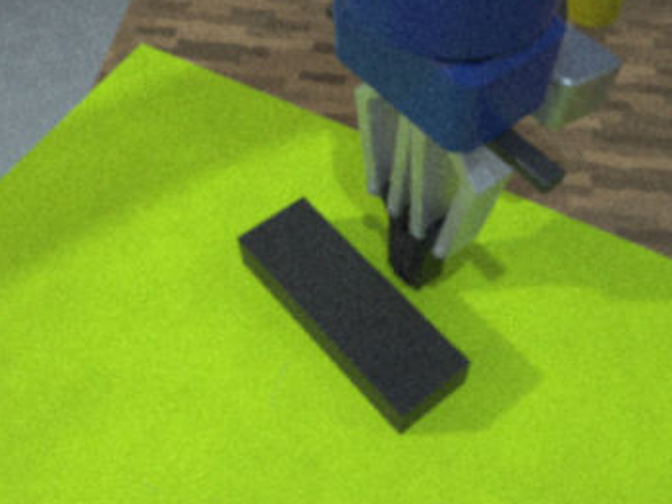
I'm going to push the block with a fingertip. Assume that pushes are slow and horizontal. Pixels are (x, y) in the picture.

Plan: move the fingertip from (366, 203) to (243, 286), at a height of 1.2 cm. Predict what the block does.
It slides, and turns counterclockwise by about 45° (seen from above).
